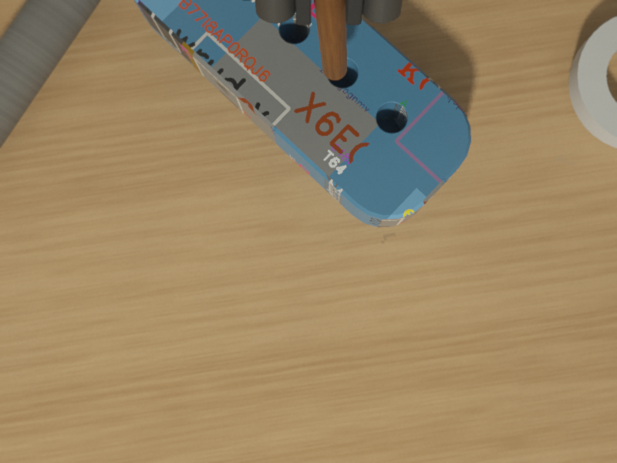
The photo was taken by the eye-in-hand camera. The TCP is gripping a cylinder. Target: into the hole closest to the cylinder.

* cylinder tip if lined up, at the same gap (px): (343, 58)

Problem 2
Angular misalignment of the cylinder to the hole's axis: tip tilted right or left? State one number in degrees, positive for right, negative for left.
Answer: 2
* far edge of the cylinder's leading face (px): (335, 56)
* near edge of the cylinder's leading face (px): (334, 80)
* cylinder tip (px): (334, 68)
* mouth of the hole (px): (342, 72)

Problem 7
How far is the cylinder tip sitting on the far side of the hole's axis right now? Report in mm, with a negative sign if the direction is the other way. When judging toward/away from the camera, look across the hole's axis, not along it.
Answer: -2.0

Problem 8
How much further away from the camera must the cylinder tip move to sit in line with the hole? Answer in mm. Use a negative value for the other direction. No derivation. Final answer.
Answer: 2.0

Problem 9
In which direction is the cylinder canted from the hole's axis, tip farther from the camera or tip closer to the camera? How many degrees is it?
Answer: 1° farther

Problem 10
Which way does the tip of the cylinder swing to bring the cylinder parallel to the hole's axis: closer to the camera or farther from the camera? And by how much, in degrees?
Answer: 1° closer
